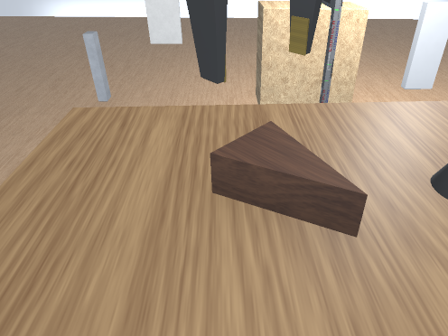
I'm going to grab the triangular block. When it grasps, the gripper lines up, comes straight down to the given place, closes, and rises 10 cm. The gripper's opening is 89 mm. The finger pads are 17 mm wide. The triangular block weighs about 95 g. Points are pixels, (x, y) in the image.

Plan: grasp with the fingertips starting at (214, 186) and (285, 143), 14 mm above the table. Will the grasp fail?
No
